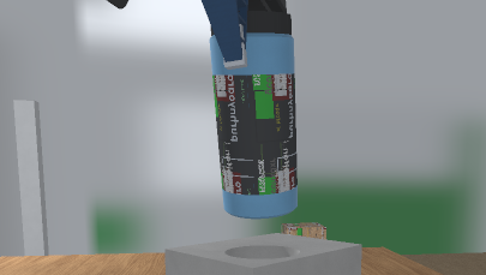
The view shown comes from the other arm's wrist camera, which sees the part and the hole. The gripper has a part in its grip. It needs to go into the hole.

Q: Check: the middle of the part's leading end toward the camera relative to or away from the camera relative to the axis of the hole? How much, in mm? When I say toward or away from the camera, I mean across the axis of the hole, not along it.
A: Unclear from this view: probably between 17.0 mm toward and 4.0 mm away. A closer look or another angle would help.
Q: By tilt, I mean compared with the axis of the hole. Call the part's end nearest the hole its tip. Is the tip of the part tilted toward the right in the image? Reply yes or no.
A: yes
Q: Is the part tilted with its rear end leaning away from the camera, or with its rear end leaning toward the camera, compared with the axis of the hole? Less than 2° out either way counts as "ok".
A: toward
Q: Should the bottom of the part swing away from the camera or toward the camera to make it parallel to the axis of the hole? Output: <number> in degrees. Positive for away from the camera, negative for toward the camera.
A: -13
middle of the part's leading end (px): (261, 207)
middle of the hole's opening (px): (262, 251)
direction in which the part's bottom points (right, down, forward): [0.01, 0.94, 0.35]
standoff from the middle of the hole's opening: 33.4 mm
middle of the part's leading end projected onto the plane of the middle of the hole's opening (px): (261, 251)
